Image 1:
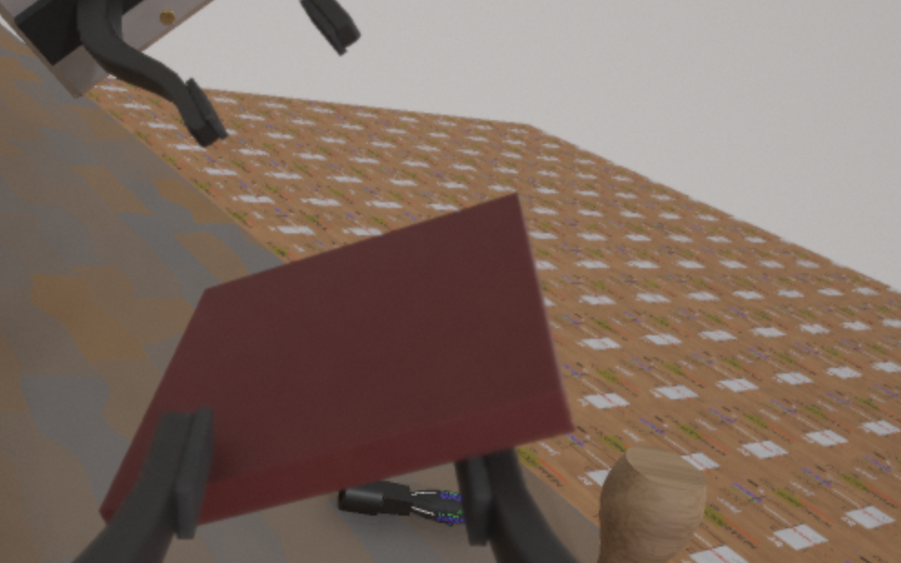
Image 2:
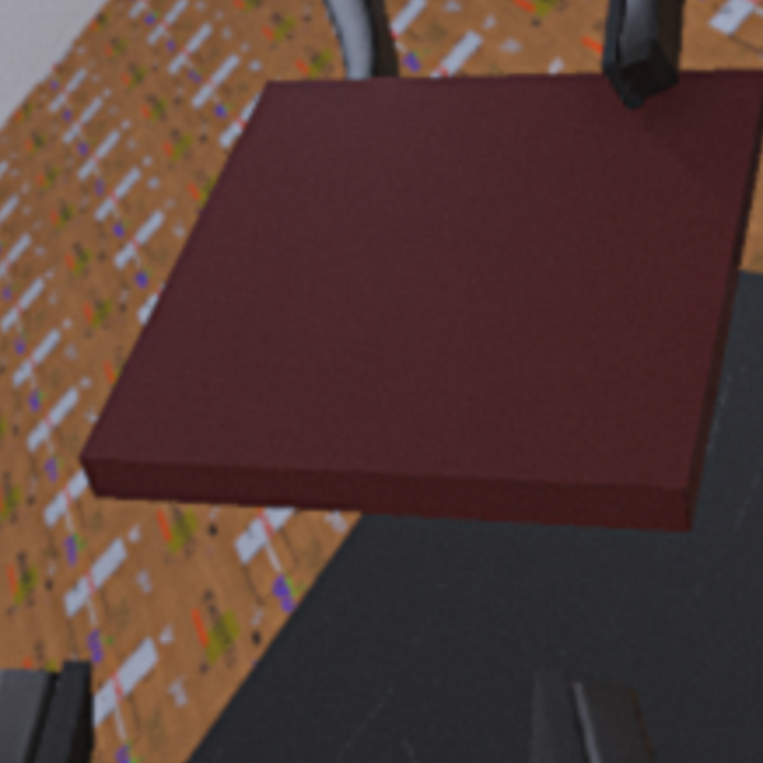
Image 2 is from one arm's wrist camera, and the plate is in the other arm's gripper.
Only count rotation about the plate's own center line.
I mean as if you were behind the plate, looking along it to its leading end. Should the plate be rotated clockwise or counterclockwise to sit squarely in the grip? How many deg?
22° clockwise

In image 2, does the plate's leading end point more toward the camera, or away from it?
Toward
